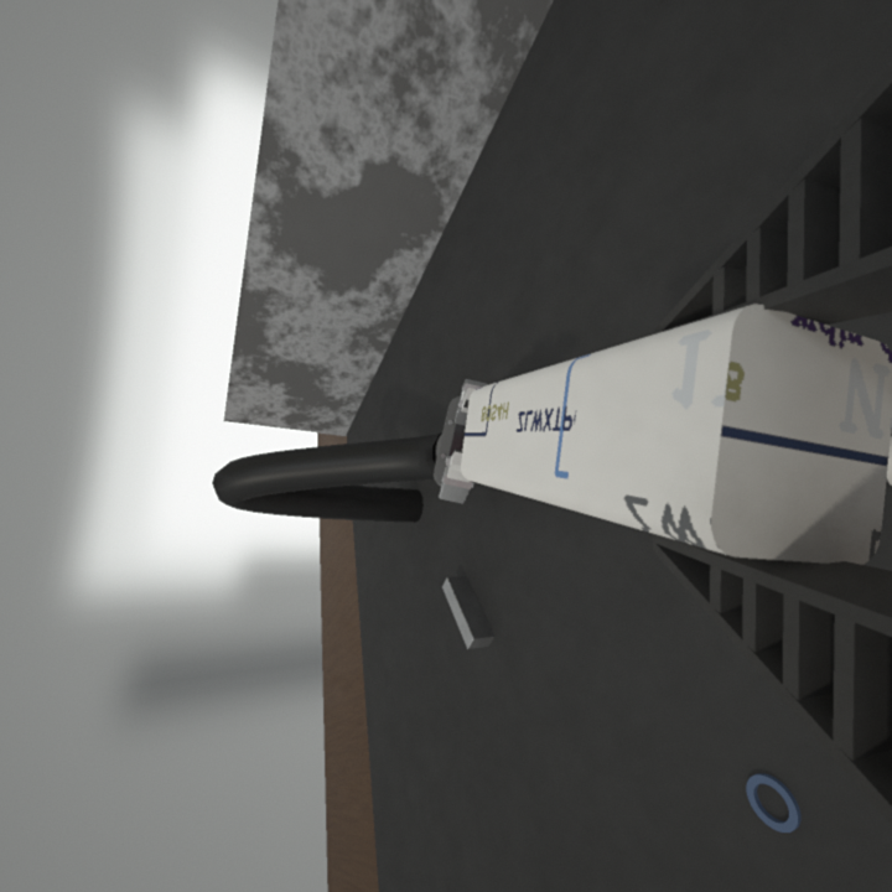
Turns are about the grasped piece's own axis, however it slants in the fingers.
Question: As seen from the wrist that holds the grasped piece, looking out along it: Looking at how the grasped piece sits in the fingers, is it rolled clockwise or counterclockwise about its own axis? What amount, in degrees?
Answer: Clockwise, 7°
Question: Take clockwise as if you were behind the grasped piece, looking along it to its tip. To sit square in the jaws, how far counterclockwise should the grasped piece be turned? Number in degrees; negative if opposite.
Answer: 7
